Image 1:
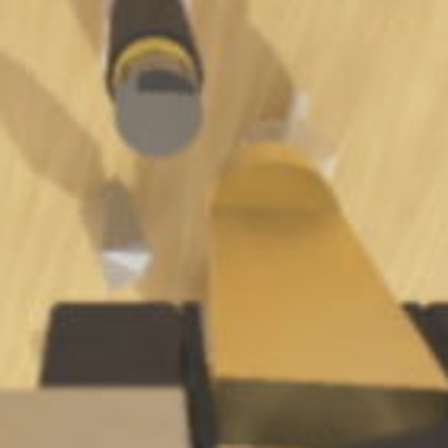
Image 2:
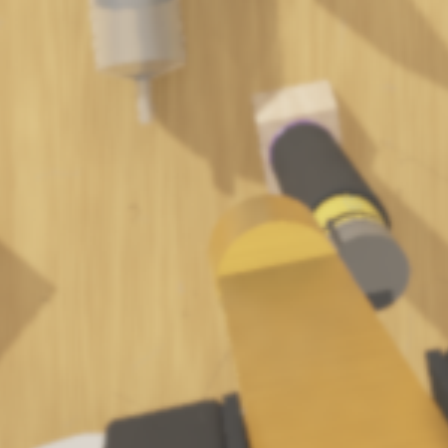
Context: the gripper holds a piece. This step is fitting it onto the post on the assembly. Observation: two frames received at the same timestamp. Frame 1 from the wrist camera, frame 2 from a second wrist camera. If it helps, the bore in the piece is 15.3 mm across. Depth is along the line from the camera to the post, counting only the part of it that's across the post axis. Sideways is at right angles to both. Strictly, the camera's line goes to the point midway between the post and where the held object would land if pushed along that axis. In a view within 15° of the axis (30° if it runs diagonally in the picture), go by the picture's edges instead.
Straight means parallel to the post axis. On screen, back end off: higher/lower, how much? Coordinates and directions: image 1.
Higher, 4°
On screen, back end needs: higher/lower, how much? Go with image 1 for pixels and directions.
Lower, 4°
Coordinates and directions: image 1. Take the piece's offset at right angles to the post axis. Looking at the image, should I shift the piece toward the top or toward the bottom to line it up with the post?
Shift it toward the top of the image.
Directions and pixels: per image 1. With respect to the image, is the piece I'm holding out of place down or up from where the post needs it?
down
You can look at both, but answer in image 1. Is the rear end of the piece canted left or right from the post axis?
left
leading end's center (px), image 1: (267, 203)
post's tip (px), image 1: (158, 114)
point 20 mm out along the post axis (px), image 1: (161, 144)
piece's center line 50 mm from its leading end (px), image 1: (296, 303)
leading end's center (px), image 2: (266, 251)
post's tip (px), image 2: (368, 274)
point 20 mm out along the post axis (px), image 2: (388, 310)
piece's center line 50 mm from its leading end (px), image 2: (319, 380)
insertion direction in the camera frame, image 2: [0.00, -0.30, 0.95]
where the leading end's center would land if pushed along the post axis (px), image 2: (261, 233)
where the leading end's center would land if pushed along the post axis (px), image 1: (259, 183)
